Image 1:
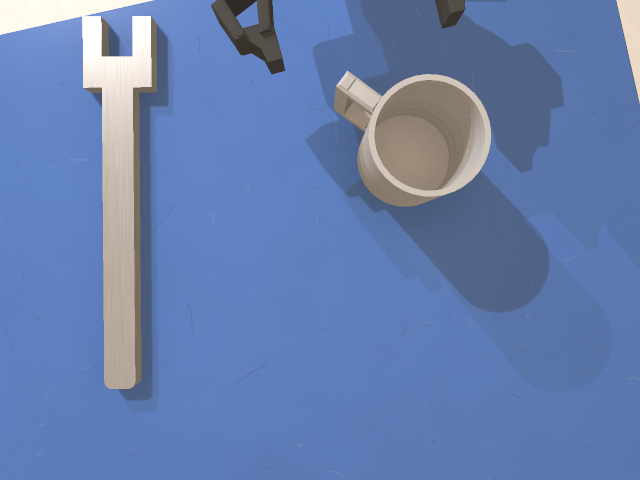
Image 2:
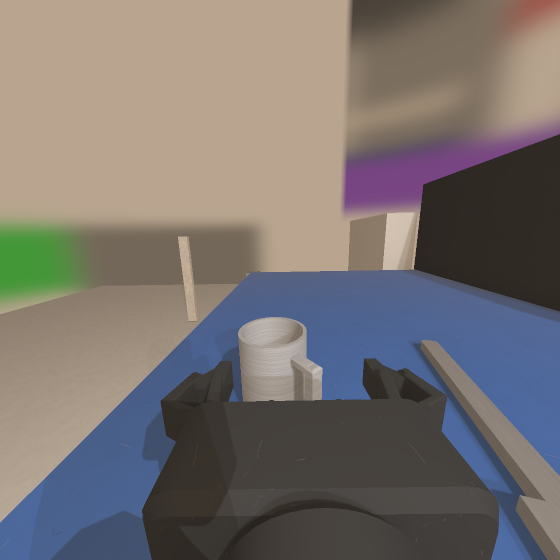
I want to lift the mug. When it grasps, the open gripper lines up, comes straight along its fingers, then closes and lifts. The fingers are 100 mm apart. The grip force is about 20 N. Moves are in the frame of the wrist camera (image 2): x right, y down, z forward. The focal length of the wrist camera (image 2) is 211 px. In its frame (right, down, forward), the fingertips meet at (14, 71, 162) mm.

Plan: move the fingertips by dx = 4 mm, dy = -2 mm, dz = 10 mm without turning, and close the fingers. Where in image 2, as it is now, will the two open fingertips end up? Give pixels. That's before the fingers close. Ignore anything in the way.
(240, 366) and (363, 364)

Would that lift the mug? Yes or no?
No
